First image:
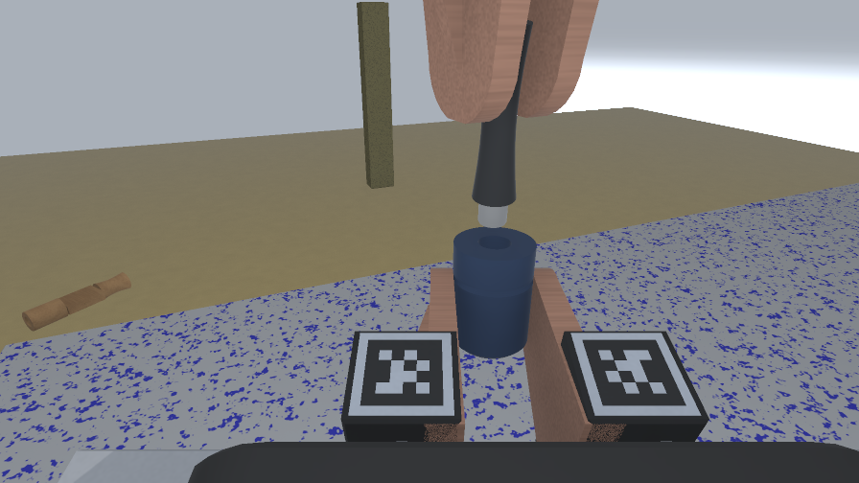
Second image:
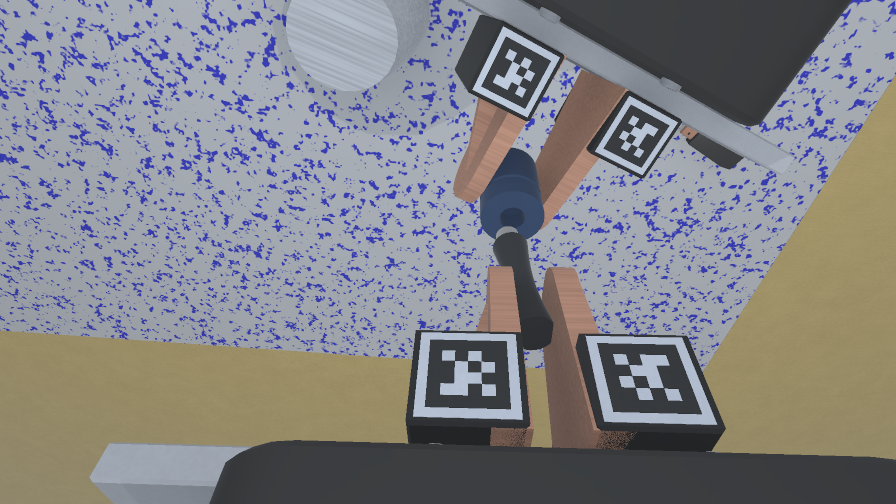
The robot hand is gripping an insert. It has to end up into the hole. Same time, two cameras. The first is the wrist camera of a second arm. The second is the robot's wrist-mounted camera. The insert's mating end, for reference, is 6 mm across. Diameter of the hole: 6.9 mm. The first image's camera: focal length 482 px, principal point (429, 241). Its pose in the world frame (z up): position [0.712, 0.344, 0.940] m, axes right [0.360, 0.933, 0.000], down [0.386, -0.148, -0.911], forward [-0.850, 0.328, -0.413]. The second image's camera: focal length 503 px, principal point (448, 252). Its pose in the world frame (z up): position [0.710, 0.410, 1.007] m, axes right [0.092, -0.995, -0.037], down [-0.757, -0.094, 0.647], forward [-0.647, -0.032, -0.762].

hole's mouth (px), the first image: (494, 242)
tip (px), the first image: (492, 220)
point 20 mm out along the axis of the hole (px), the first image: (500, 146)
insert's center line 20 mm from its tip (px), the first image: (498, 129)
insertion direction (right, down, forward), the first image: [0.00, 0.91, 0.41]
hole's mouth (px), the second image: (512, 218)
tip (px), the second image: (506, 235)
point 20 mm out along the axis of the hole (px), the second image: (517, 268)
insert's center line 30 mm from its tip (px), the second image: (526, 306)
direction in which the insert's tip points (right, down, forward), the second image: [-0.04, -0.54, 0.84]
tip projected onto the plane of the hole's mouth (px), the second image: (506, 227)
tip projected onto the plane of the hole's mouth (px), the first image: (491, 235)
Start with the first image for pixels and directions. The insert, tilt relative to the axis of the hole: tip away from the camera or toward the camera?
away
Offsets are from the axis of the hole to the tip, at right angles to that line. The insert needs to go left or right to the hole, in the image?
Right
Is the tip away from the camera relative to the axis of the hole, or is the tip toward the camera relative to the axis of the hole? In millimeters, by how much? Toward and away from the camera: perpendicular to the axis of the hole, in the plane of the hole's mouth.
away, 3 mm
